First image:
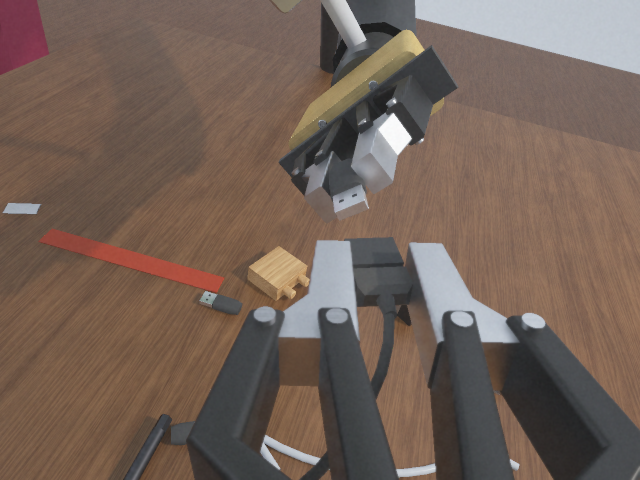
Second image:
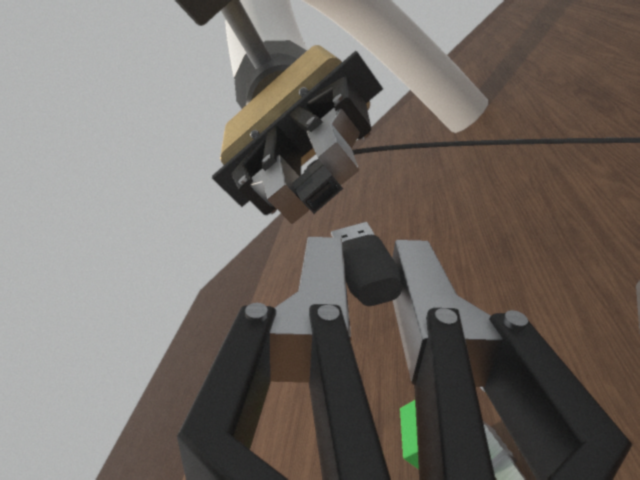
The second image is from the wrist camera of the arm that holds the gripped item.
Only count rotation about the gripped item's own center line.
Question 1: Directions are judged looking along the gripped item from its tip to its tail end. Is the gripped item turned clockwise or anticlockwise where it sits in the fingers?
Clockwise
